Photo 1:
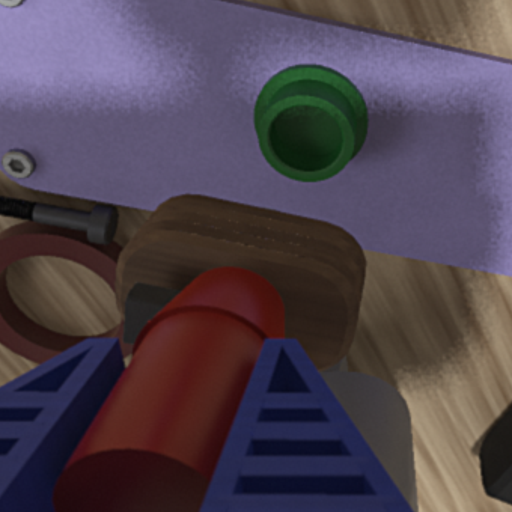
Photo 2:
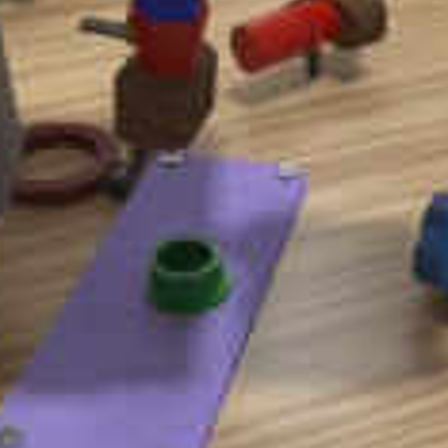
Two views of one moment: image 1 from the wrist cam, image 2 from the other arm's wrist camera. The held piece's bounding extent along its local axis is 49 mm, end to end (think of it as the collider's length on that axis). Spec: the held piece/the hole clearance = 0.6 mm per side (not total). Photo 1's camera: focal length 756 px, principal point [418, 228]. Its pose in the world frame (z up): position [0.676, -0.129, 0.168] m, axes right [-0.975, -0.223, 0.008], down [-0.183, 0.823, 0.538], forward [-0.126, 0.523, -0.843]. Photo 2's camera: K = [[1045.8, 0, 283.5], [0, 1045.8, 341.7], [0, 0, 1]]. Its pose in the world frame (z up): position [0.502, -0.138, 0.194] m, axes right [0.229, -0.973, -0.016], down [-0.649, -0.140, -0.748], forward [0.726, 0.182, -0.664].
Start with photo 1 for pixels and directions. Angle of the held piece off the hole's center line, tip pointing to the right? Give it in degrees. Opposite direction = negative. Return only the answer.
3.8
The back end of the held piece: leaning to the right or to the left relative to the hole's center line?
Left
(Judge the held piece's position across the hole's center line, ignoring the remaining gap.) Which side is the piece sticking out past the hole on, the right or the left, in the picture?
left
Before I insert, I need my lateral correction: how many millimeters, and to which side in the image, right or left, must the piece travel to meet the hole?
1.7 mm, right
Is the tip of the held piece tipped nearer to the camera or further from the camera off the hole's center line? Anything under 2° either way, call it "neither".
Further
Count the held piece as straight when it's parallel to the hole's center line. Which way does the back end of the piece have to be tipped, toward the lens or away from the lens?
Away from the lens
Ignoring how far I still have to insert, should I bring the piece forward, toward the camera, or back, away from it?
I should bring it forward.
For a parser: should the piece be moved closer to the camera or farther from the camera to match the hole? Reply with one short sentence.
It should be moved closer to the camera.
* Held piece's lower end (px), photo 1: [265, 242]
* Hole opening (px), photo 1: [306, 140]
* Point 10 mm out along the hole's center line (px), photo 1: [298, 168]
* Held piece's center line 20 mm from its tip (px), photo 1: [230, 320]
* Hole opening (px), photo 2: [184, 255]
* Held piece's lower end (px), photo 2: [164, 142]
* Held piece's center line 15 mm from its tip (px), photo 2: [166, 76]
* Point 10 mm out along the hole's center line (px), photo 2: [180, 219]
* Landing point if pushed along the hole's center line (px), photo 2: [176, 249]
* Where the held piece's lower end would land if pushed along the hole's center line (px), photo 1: [292, 151]
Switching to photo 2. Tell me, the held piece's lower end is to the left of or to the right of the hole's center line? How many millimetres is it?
Left, 1.7 mm
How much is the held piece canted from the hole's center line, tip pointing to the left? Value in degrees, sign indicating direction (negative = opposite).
6.8
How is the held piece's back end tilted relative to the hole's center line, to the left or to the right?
Right
